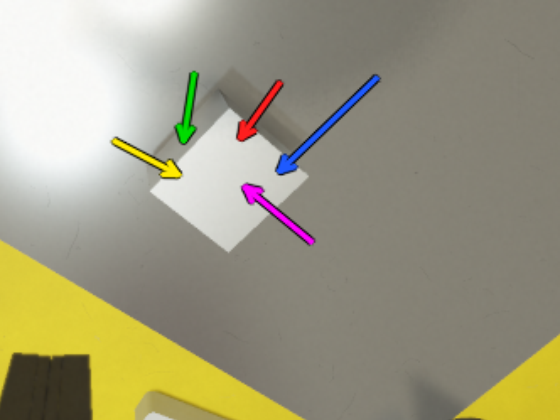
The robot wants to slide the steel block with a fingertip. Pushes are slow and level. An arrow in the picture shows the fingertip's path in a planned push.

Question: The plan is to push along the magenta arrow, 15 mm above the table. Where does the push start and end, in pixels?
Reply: From [311, 241] to [245, 187]

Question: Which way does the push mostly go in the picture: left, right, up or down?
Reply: left

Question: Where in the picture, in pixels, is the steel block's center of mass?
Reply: [223, 170]

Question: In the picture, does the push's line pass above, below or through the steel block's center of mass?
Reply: Through it

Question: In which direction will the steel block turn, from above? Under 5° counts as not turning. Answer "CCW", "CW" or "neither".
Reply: neither
